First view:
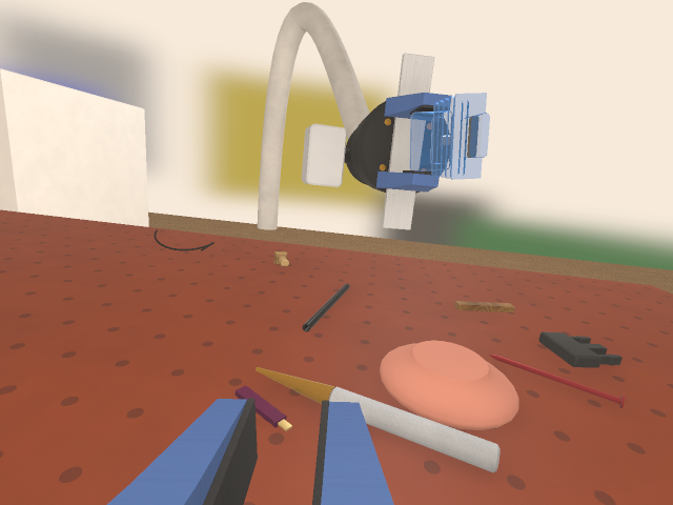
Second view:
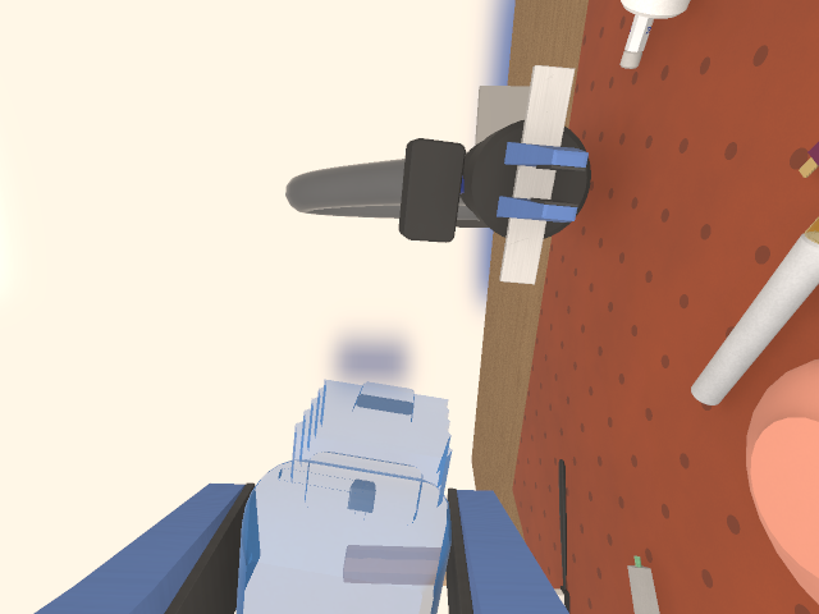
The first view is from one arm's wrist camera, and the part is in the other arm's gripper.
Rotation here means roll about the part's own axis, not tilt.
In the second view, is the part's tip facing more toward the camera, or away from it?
Away
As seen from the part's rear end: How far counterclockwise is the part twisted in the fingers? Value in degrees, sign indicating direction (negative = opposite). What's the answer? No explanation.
-8
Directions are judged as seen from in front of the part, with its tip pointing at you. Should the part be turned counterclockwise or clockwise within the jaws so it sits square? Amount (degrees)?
Clockwise, 8°
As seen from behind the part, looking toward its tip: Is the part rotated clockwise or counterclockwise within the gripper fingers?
Clockwise
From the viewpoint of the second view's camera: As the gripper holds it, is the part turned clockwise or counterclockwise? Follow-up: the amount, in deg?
Clockwise, 8°
